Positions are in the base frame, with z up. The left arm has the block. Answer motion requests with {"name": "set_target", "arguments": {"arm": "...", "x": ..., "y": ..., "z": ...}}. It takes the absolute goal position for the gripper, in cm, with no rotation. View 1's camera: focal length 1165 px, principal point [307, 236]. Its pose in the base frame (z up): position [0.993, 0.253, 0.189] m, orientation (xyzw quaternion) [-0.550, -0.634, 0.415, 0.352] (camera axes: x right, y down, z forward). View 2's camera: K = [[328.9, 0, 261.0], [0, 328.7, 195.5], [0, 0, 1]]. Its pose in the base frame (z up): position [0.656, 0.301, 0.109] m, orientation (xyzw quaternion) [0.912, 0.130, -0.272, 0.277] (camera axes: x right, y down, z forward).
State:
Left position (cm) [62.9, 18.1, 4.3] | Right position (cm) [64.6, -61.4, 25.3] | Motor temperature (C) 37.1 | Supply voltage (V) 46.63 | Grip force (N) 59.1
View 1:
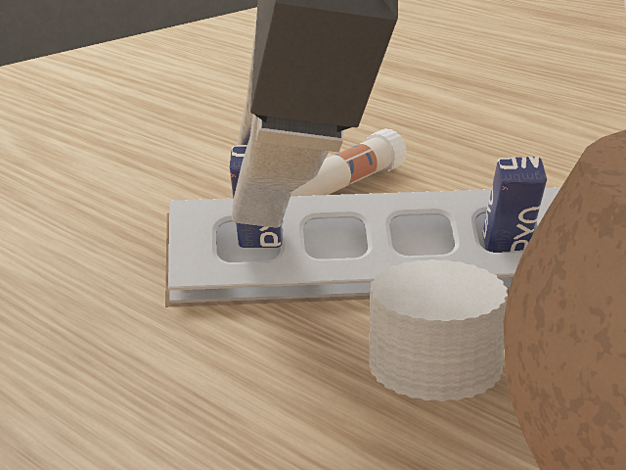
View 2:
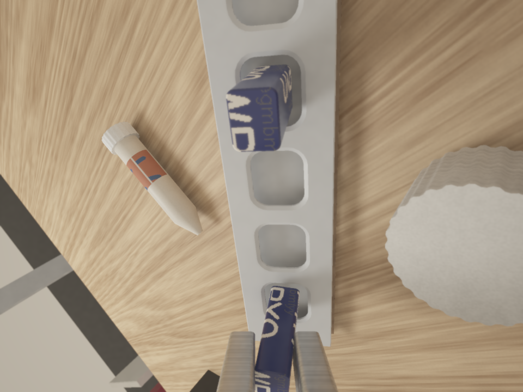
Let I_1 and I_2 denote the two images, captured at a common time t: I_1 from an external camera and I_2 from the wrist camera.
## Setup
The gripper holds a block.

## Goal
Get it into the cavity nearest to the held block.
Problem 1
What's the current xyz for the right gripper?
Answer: [64.6, -61.4, 25.3]
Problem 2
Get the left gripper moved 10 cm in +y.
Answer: {"name": "set_target", "arguments": {"arm": "left", "x": 62.9, "y": 28.1, "z": 4.3}}
